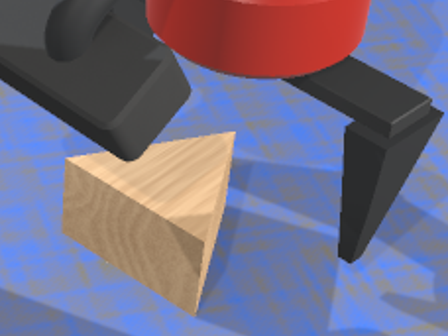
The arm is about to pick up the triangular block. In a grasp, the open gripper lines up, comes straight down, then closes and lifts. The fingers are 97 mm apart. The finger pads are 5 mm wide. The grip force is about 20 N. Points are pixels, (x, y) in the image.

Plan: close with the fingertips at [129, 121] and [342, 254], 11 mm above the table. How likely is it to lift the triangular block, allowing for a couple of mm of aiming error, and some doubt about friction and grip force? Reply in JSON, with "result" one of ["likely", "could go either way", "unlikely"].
{"result": "could go either way"}
